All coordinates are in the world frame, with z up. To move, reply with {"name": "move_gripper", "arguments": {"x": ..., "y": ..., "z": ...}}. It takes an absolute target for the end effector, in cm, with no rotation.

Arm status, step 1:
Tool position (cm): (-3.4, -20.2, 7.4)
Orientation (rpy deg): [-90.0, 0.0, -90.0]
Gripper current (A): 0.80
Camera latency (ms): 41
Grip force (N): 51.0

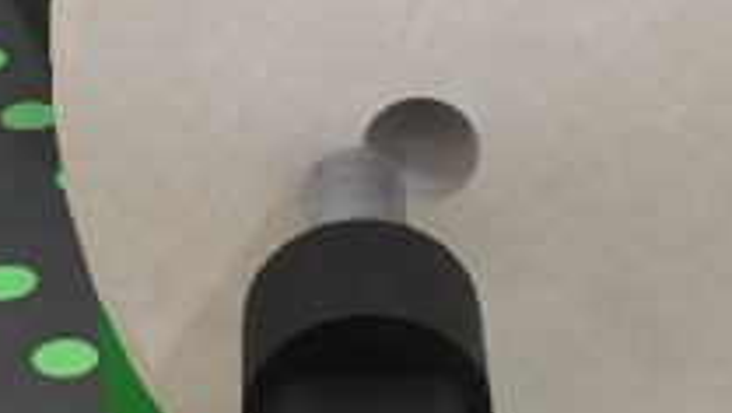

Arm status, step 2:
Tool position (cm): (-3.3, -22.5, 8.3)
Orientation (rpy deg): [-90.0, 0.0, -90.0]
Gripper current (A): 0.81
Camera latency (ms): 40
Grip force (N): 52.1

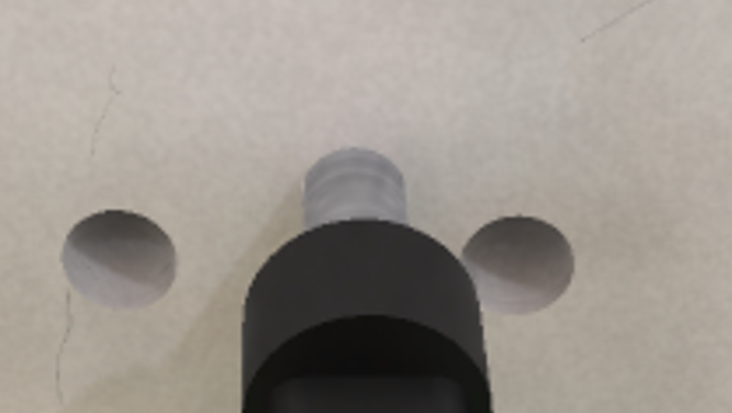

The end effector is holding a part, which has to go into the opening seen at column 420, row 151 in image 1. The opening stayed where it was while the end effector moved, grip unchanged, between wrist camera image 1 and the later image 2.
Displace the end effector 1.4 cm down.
{"name": "move_gripper", "arguments": {"x": -3.3, "y": -22.5, "z": 6.9}}
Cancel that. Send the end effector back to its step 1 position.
{"name": "move_gripper", "arguments": {"x": -3.4, "y": -20.2, "z": 7.4}}
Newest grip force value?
52.1 N
